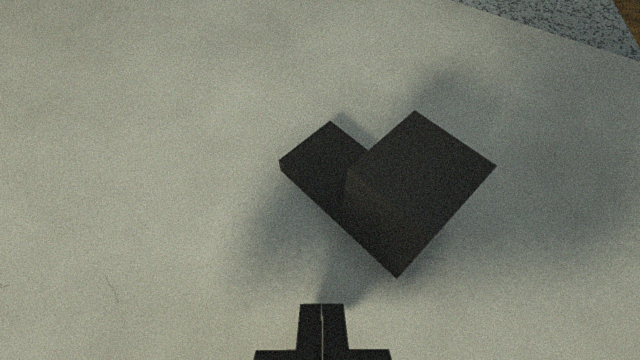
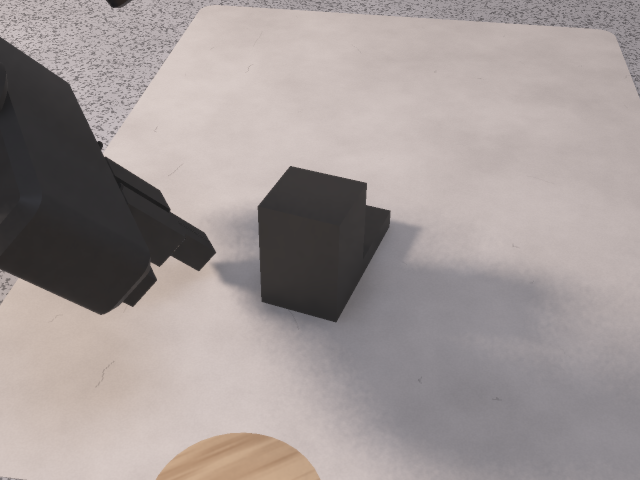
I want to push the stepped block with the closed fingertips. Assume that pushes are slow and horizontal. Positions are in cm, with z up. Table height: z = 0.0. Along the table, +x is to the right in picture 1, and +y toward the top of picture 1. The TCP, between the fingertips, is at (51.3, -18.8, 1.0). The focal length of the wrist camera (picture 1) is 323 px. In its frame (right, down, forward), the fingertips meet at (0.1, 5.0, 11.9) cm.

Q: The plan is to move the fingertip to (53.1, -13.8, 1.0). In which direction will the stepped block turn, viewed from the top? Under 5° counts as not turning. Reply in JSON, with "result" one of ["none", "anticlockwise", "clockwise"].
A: {"result": "clockwise"}

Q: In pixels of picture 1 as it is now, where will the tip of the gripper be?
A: (363, 195)

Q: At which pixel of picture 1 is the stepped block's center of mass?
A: (388, 194)
